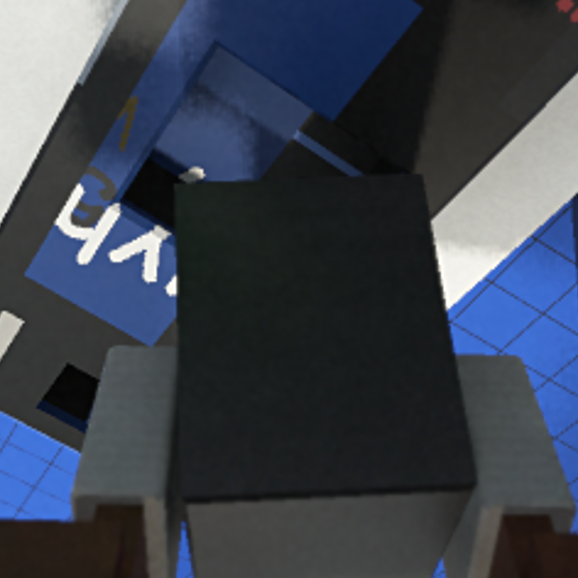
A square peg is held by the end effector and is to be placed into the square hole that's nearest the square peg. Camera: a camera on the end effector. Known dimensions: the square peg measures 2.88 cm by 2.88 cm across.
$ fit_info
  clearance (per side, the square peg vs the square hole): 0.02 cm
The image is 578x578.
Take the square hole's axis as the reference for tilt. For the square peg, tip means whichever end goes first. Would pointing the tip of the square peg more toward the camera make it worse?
Yes
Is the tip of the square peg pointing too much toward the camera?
Yes
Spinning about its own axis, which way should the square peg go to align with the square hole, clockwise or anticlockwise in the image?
It should go clockwise.
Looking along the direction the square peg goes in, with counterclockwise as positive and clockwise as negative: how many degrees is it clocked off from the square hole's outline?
31°
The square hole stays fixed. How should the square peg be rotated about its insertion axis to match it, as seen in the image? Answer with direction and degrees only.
clockwise 31 degrees
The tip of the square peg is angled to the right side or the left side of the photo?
It is angled to the left side.
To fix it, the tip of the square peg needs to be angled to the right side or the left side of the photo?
It needs to be angled to the right side.
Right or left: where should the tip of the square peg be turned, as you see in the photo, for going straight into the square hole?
right
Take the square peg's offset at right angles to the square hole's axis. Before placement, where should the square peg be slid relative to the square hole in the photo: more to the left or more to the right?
It should be slid more to the left.
